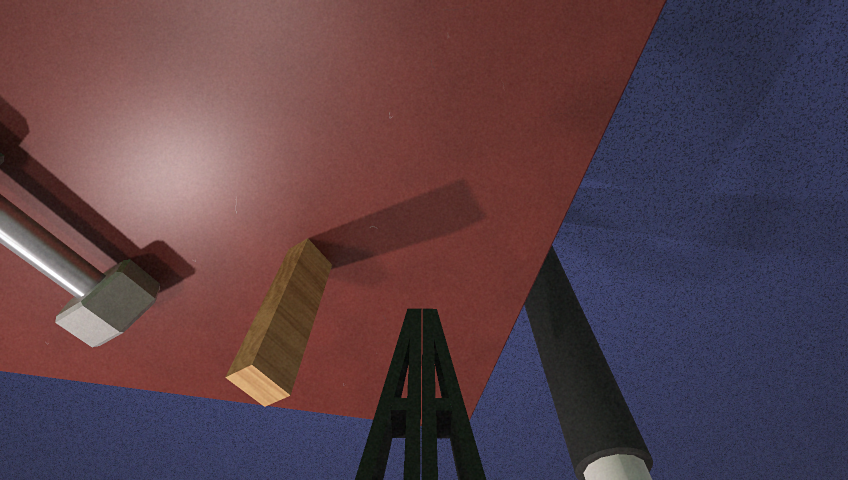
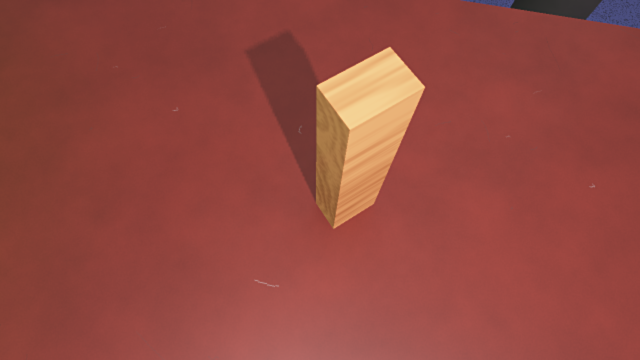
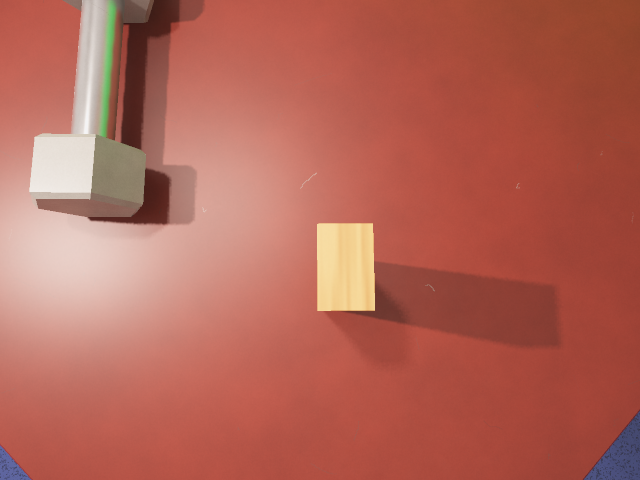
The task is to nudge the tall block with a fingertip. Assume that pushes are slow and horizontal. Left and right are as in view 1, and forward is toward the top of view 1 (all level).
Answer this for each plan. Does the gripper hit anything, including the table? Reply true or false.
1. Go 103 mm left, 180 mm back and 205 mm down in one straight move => true
